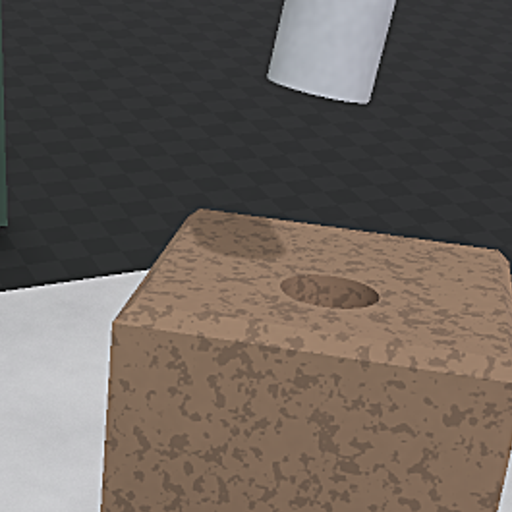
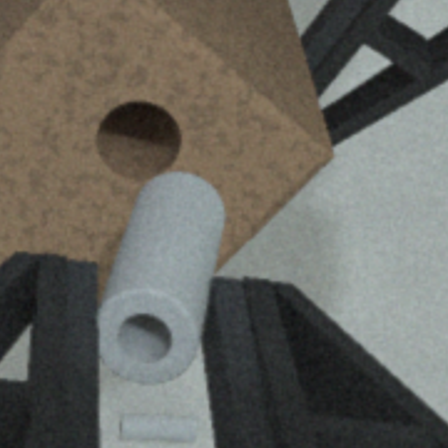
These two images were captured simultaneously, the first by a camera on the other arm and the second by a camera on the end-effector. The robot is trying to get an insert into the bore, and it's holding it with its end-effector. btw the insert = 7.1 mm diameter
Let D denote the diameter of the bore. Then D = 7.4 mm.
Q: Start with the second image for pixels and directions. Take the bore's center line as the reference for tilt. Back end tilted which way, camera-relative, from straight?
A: Toward the camera.
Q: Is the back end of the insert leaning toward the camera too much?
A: Yes
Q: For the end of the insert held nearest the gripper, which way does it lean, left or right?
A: left
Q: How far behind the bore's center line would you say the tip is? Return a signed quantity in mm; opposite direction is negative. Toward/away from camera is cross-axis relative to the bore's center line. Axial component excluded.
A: 0
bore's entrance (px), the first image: [329, 291]
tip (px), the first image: [318, 89]
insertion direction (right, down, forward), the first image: [-0.09, 0.89, 0.45]
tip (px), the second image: [179, 214]
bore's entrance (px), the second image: [138, 140]
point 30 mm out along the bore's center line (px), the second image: [138, 300]
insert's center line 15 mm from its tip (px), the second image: [156, 298]
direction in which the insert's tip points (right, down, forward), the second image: [0.18, -0.32, 0.93]
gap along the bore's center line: 15 mm
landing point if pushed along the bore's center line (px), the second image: [175, 144]
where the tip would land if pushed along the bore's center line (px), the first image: [291, 293]
